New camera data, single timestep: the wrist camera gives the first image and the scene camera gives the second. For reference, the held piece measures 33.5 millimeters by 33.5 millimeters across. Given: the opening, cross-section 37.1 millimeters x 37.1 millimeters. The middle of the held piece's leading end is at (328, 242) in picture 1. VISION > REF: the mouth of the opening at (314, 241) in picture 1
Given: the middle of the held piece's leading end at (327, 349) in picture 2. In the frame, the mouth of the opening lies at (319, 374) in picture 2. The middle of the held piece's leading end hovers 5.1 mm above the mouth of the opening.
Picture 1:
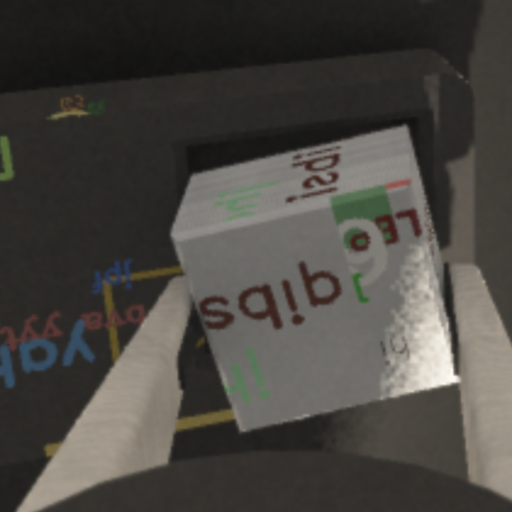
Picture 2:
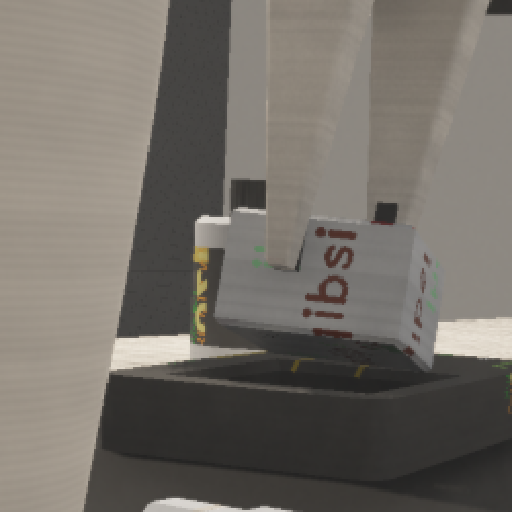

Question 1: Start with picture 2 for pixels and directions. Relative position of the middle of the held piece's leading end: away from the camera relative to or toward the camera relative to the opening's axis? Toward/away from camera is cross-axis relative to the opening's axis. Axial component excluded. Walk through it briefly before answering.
Picture 2: leading end at (327, 349), opening at (319, 374)
Picture 1: leading end at (328, 242), opening at (314, 241)
Let g be the gap along the axis, d the offset away from picture 2's camera, and s the offset to the right in picture 2
s ≈ 1.3 mm
In picture 2 it looks 4.8 mm out along the axis: 0.99 g + 0.11 d = 4.8
In picture 1 it looks 1.9 mm across the axis (right is positive): -0.99 d - 0.16 s = 1.9
Solving: g = 5.1 mm, d = -2.1 mm
=> toward

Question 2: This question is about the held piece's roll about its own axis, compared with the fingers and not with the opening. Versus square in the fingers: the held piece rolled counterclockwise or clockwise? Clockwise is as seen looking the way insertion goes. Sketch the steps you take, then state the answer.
Across its leading end, its midline runs from (246, 339) to (410, 359)
Square in the fingers, that would run from (252, 342) to (405, 355)
So it's rolled about 12° counterclockwise
=> counterclockwise

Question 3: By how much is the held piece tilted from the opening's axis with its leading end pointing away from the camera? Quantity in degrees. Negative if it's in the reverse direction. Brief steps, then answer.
If it were straight, the held piece would be seen about 85° from end-on
It's seen about 98° from end-on
Its tail end leans 98 - 85 = 13° away from the camera, so its leading end points toward the camera
=> -13

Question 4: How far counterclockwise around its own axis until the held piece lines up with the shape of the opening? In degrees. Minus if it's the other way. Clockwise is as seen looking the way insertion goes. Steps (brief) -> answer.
Across its leading end, its midline runs from (246, 339) to (410, 359)
Matched to the opening, that would run from (252, 342) to (405, 355)
So it's rolled about 12° counterclockwise
=> -12

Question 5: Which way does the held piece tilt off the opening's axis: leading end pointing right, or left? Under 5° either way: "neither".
left

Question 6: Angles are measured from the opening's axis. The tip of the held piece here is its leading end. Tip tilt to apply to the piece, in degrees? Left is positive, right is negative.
-6°

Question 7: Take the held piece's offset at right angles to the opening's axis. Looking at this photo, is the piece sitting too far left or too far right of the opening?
It's sitting too far right.

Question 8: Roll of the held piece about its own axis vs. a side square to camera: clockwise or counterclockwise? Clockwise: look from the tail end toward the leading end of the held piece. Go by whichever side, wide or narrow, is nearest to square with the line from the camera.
clockwise
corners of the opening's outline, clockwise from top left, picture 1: (186, 150), (421, 121), (425, 320), (207, 360)
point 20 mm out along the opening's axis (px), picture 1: (341, 301)
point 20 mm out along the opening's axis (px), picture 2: (324, 267)
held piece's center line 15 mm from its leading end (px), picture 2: (340, 270)
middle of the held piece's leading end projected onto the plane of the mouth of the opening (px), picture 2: (326, 376)
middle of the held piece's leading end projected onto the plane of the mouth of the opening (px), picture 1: (321, 228)

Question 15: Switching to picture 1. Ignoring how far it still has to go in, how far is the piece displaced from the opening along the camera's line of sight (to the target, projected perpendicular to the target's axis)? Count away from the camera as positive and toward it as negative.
-1.6 mm
